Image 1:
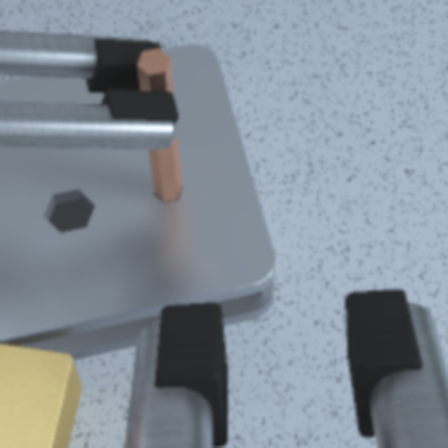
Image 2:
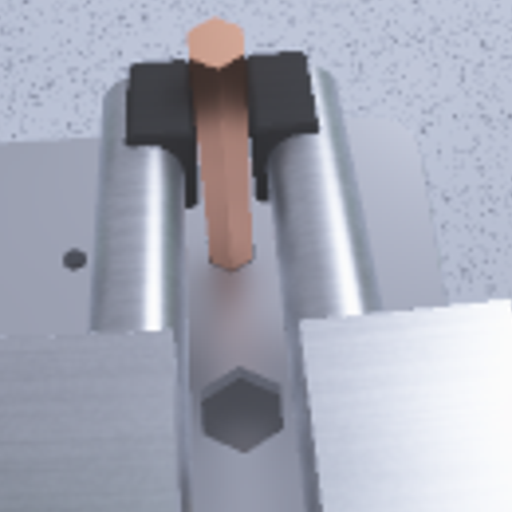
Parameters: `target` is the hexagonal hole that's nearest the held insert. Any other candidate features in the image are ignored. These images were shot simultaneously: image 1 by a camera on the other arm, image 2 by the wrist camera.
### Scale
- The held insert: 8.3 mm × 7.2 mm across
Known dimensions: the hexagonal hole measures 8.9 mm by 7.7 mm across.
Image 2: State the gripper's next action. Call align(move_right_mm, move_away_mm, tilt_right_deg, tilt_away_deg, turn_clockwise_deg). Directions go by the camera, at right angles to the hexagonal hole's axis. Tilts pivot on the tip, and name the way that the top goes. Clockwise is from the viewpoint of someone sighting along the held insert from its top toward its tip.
align(0.0, 0.0, 0, 0, 0)
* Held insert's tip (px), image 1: [168, 189]
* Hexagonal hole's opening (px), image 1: [168, 190]
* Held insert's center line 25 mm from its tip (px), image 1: [162, 141]
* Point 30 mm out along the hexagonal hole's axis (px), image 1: [161, 131]
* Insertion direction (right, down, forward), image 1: [-0.01, 0.48, 0.88]
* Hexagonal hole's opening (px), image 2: [230, 249]
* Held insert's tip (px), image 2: [230, 249]
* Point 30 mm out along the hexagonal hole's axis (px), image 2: [224, 162]
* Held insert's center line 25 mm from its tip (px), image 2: [225, 177]
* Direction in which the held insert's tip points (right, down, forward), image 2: [0.06, 0.62, 0.79]
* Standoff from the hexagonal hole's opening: 0 mm
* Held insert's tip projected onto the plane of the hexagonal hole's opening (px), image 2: [230, 249]
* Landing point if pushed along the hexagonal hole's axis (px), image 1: [168, 190]
